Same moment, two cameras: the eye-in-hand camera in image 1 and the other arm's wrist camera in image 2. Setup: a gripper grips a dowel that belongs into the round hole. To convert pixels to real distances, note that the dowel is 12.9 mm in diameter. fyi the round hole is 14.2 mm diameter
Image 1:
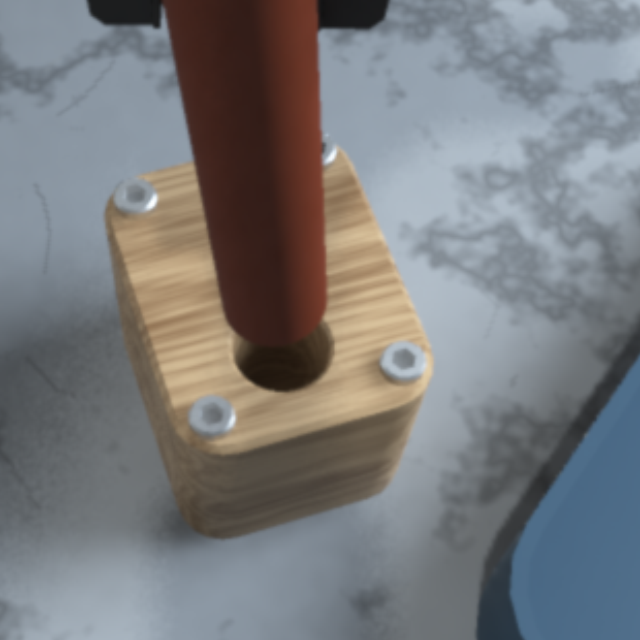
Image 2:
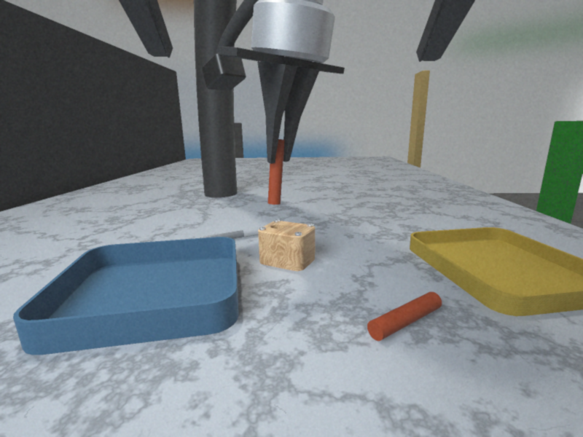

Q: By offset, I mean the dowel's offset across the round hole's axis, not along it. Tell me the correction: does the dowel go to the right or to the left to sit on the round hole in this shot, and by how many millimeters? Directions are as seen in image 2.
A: To the right, 3 millimeters
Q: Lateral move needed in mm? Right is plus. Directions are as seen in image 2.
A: 3 mm
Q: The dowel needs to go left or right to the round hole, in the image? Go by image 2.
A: Right
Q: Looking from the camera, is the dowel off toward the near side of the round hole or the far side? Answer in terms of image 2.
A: Far side
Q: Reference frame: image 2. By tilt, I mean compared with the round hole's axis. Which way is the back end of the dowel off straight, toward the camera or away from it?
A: Away from the camera, by 3.8°.
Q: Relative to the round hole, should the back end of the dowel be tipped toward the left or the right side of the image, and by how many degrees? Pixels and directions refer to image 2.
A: Toward the left side, 5.1 degrees
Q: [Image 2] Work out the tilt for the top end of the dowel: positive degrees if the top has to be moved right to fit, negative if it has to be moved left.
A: -5.1°
